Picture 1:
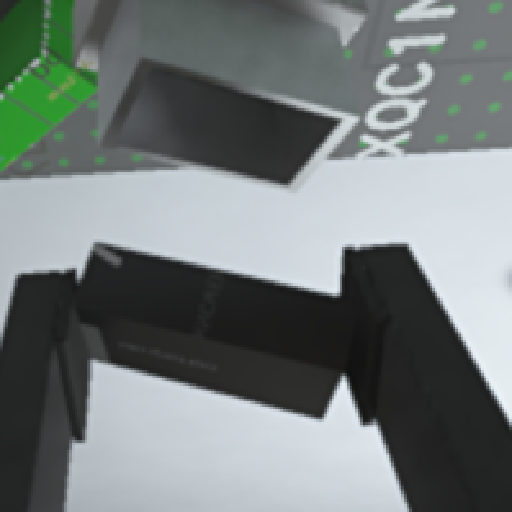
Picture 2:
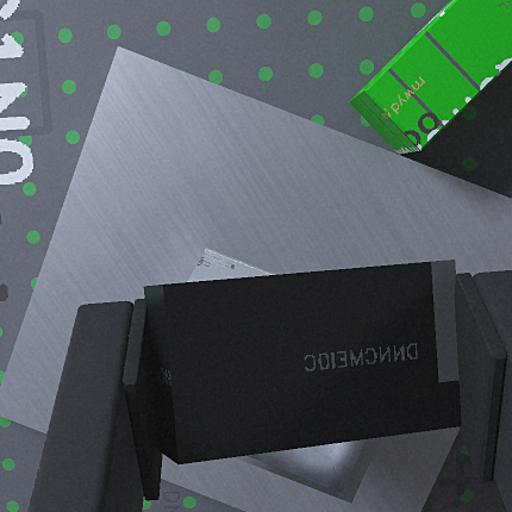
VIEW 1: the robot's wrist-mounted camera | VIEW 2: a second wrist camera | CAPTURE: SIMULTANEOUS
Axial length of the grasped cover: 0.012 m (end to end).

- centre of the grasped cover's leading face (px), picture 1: (220,301)
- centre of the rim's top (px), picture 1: (226,132)
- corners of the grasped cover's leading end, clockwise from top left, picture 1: (94,240), (360,299), (336,357), (111,302)
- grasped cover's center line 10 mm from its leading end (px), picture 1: (205,352)
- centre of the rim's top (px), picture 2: (272,414)
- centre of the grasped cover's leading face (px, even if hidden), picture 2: (288,353)
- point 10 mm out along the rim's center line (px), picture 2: (274,430)
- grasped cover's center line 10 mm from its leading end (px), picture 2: (314,357)
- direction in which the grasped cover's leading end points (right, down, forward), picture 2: [-0.24, -0.05, 0.97]
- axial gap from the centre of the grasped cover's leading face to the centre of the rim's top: 24.2 mm
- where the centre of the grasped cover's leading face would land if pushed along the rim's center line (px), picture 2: (282,327)
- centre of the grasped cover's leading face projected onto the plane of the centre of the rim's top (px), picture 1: (210,193)

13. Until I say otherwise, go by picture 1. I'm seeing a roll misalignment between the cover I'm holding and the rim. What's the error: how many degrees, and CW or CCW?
25° CCW

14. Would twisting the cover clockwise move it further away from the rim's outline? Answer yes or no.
No

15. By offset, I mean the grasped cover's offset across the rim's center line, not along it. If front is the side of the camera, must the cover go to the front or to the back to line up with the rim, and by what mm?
To the front, 15.7 mm.

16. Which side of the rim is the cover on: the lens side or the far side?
the far side

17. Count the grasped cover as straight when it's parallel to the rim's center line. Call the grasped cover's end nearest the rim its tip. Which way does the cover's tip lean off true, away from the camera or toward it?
Toward

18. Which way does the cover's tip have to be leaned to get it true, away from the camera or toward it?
Away

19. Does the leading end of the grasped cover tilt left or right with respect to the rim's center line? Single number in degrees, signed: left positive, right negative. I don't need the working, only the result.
-20

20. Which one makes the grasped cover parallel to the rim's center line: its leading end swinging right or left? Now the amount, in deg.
20 degrees left
